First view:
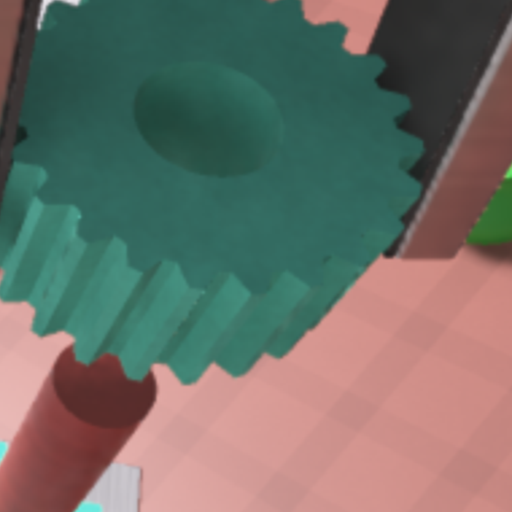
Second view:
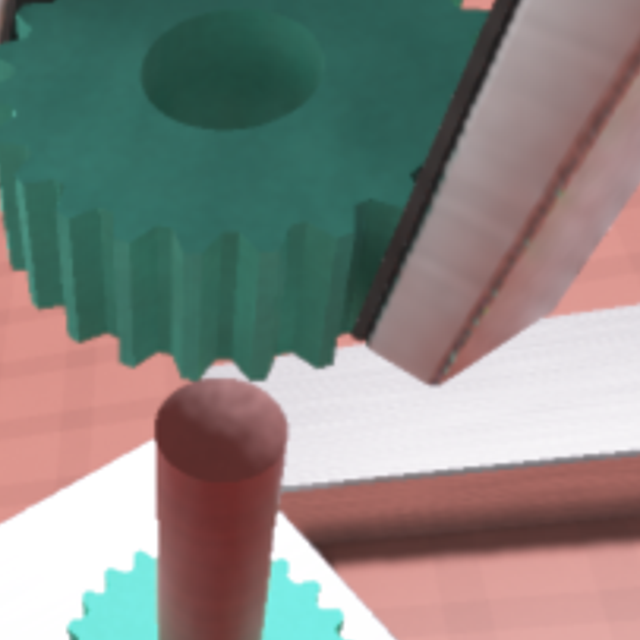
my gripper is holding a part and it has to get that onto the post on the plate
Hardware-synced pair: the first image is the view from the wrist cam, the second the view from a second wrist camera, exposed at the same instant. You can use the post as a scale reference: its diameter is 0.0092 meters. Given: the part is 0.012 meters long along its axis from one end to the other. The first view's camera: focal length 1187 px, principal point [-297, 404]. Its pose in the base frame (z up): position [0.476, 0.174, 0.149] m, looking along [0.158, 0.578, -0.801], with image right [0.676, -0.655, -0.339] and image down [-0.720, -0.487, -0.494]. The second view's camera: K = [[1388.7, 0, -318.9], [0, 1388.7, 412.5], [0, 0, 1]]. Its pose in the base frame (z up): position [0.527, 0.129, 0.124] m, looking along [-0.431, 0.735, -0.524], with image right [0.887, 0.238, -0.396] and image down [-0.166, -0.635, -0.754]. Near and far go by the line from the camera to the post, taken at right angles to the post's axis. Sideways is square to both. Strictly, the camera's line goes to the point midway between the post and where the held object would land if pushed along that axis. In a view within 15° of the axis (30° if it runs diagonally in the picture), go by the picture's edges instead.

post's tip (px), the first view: [104, 382]
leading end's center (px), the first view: [149, 222]
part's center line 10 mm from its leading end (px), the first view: [199, 133]
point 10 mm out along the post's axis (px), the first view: [141, 324]
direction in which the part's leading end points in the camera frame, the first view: [0.00, 0.45, 0.89]
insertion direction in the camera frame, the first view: [0.00, 0.45, 0.89]
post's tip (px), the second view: [220, 429]
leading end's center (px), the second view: [224, 205]
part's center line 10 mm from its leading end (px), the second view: [229, 88]
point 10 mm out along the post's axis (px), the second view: [224, 349]
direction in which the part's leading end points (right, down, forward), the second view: [0.28, 0.55, 0.79]
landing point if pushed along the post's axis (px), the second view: [215, 389]
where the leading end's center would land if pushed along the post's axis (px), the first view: [72, 358]
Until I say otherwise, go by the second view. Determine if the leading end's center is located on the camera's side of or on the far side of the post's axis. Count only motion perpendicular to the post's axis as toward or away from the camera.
far side
